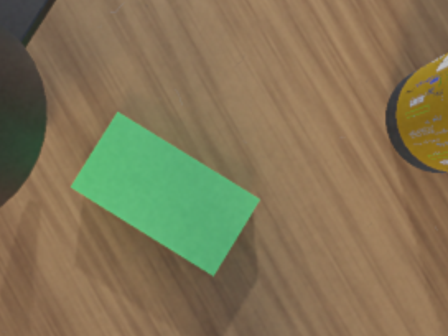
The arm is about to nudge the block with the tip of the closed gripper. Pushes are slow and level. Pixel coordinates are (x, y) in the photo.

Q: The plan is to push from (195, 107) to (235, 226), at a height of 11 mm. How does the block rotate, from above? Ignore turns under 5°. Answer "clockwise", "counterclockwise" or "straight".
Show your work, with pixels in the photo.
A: In the photo, it goes mostly down.
The center of mass is at (166, 193).
The push's line passes right of the center of mass.
Pushing down, right of the center of mass, turns it clockwise.
Answer: clockwise
